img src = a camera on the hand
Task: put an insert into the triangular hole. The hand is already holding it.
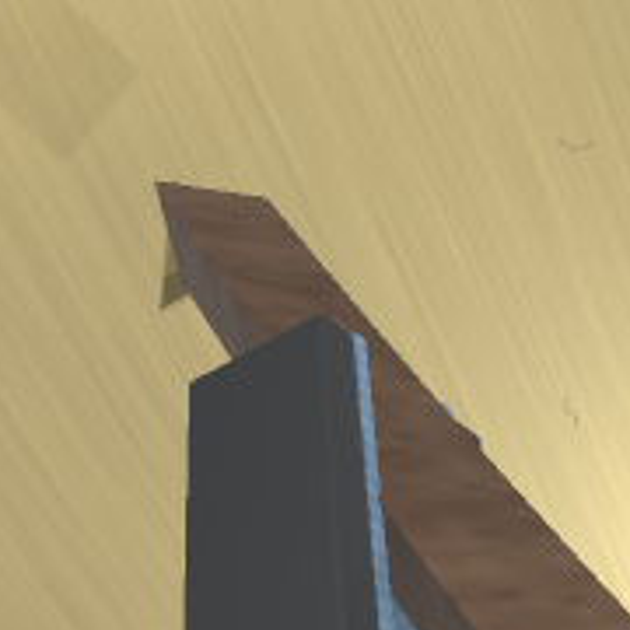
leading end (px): (201, 220)
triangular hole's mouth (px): (206, 248)
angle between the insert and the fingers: 24°
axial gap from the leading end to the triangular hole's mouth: 6 mm
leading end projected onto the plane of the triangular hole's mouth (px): (180, 193)
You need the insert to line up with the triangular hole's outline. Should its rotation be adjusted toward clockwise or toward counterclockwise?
It should be adjusted toward clockwise.
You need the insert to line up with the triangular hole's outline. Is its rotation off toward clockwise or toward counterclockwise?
It's off toward counterclockwise.
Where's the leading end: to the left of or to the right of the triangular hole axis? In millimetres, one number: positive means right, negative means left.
-2
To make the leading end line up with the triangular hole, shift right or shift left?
right
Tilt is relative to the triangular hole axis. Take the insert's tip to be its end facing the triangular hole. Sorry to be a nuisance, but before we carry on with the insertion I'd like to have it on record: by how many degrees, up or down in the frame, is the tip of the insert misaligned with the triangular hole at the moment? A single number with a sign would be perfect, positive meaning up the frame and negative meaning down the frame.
+5°
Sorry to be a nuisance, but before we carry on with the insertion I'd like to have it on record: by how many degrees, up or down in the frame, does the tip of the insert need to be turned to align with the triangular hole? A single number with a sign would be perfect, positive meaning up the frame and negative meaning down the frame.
-5°
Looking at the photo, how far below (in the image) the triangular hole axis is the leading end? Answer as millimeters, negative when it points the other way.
-5
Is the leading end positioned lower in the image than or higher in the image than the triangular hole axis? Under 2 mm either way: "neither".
higher
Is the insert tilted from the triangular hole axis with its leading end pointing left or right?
left
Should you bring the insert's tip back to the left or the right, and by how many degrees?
The right, 2°
